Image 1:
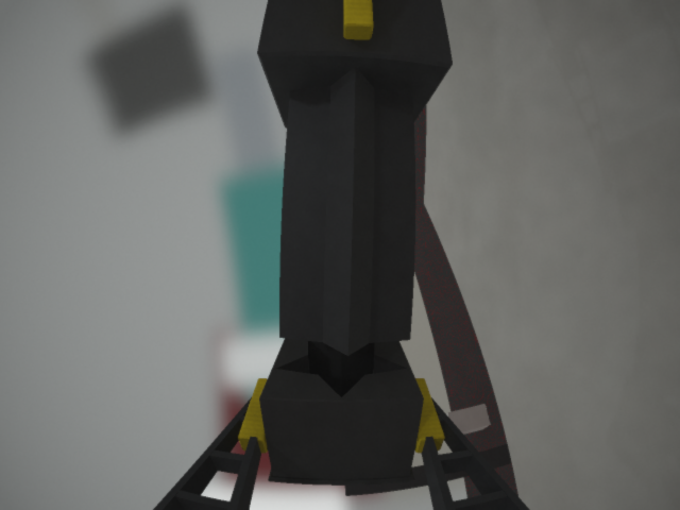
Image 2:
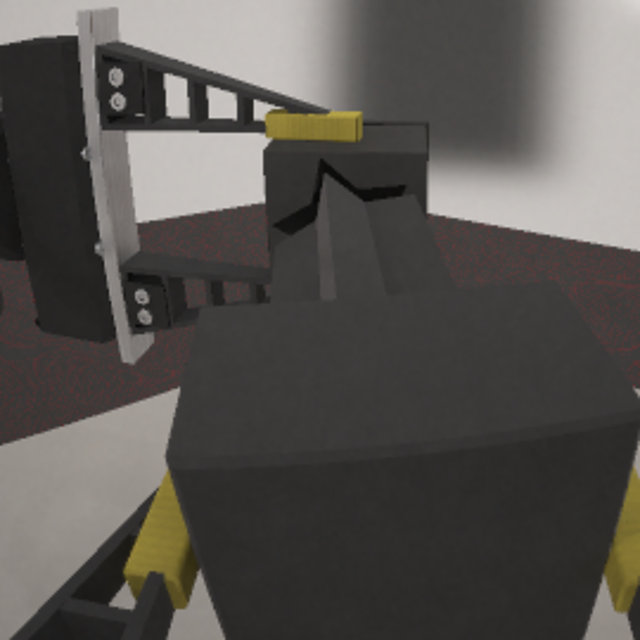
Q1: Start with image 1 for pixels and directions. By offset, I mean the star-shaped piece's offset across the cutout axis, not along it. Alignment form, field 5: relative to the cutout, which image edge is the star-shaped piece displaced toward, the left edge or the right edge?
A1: Right edge

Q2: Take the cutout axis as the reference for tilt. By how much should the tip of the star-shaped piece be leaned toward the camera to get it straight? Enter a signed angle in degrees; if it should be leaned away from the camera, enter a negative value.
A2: -8°

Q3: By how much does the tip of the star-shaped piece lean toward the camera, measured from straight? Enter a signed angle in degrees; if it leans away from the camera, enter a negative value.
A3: 8°

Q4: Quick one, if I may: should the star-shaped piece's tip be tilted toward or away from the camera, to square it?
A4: Away

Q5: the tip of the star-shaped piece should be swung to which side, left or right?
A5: right

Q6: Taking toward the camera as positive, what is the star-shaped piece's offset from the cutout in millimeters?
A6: -2.7 mm

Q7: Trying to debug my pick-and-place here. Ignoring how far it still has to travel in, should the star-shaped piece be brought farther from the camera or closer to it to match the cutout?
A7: Closer
